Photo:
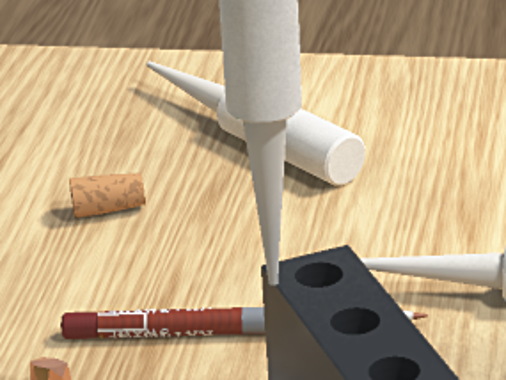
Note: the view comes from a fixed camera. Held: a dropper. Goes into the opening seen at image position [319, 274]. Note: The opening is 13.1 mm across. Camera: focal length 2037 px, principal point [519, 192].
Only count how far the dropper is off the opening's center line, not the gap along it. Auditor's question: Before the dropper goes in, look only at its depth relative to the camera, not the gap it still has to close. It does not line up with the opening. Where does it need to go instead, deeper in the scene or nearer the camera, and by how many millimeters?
Deeper in the scene, 5 mm
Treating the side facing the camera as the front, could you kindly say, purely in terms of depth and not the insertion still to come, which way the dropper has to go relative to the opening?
Toward the back
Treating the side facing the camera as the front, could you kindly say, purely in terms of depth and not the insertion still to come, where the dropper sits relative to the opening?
In front of it
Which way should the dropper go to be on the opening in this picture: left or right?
right
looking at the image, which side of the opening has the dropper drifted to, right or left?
left
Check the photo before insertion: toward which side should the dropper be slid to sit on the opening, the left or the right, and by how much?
The right, 12 mm
